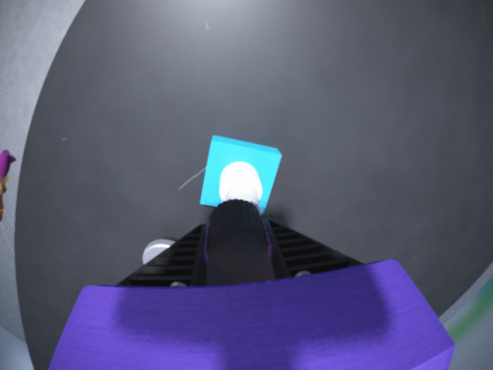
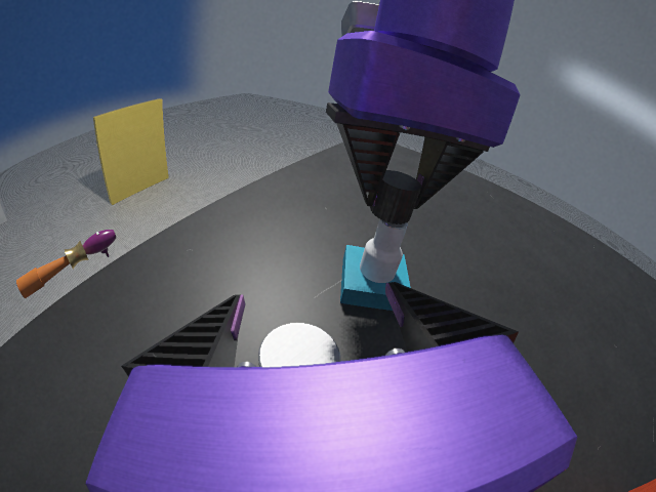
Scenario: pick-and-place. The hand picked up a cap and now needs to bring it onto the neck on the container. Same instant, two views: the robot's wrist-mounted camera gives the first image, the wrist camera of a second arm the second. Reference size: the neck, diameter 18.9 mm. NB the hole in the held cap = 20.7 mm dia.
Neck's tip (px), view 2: [394, 220]
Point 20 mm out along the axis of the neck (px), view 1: [246, 236]
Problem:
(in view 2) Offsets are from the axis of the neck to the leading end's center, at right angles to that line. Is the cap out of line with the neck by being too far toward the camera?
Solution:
Yes
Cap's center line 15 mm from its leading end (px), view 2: [396, 191]
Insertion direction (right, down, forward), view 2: [-0.15, 0.78, 0.61]
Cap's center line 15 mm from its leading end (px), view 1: [236, 239]
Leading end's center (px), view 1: [235, 220]
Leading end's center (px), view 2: [390, 212]
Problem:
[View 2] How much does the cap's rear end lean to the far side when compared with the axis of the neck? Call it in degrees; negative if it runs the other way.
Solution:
0
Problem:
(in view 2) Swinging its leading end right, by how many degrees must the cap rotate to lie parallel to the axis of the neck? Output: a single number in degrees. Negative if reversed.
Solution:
1
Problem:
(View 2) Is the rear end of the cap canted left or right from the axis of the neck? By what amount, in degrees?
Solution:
1 deg right
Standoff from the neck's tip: 6.3 mm
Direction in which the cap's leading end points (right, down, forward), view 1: [-0.09, -0.44, 0.90]
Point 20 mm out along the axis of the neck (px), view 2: [402, 193]
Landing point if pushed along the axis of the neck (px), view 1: [234, 214]
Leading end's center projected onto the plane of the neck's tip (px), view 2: [387, 220]
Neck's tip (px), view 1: [243, 213]
